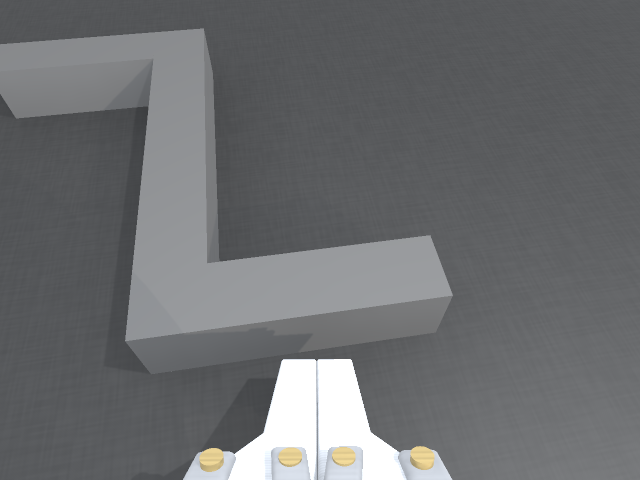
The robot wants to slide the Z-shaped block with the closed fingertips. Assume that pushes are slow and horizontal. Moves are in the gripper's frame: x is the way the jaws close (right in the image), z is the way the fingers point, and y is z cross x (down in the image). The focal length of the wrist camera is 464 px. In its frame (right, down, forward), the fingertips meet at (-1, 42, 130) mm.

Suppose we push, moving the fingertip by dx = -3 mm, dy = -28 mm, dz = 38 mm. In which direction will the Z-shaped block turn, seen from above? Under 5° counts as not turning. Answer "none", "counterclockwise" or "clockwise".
counterclockwise

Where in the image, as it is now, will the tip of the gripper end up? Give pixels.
(308, 254)

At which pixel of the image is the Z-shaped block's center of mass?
(182, 165)

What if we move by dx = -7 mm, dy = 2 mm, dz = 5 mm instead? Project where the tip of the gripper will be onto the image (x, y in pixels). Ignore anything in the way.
(291, 387)
